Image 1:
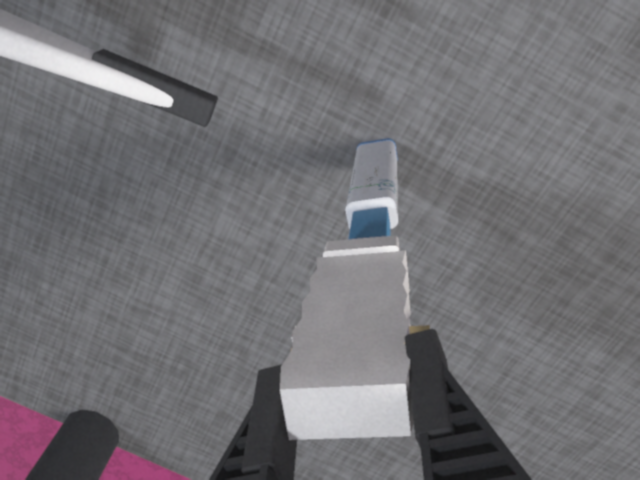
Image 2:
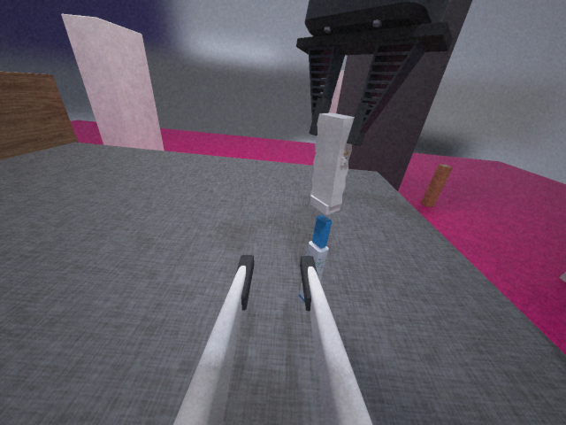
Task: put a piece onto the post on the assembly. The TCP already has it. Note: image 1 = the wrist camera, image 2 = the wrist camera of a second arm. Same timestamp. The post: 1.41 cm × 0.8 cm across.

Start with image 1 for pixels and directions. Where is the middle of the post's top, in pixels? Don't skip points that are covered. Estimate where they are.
[368, 254]
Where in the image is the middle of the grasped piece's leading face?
[364, 262]
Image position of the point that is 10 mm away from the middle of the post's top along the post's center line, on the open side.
[367, 268]
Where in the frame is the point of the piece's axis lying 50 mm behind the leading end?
[354, 341]
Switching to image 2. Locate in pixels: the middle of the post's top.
[324, 217]
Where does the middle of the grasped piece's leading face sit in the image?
[324, 207]
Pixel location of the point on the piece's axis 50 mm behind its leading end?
[331, 154]
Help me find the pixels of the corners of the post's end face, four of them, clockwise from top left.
[317, 215], [322, 213], [331, 219], [326, 221]
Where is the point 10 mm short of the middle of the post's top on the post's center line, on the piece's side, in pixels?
[326, 208]
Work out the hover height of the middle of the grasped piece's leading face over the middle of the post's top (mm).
13 mm
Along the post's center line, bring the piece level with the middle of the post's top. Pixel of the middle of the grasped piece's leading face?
[322, 218]
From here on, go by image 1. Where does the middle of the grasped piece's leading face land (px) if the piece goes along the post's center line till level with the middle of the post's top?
[366, 245]
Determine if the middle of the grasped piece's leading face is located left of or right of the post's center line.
Left
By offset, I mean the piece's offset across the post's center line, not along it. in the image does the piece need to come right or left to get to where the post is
right
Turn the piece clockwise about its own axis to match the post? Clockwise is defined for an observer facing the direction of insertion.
No
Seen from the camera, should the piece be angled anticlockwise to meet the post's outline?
Yes
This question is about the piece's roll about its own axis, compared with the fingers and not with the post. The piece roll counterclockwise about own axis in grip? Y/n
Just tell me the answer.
No
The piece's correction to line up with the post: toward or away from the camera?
Away
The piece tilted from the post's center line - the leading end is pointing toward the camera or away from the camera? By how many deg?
Away, 5°
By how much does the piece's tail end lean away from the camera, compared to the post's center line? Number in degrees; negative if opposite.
-5
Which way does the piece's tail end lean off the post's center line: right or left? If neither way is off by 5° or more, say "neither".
neither
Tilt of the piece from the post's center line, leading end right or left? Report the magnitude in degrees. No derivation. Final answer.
Right, 1°
